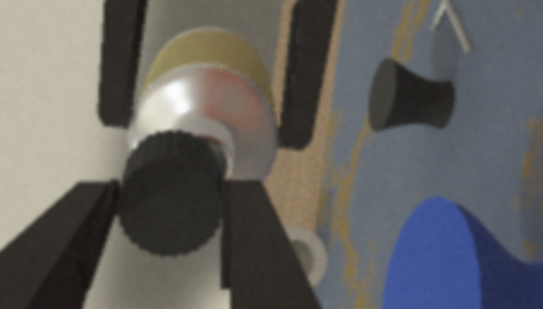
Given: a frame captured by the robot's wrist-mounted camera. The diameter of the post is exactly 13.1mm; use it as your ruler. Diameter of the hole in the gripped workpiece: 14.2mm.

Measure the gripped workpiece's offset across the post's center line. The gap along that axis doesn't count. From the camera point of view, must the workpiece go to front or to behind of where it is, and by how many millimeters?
To front, 1.0 mm

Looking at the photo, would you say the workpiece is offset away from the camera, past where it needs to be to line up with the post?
Yes

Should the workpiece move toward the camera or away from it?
toward

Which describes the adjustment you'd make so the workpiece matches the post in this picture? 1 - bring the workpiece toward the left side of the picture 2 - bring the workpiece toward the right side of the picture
2

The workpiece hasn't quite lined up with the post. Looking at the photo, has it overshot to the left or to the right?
It has overshot to the left.
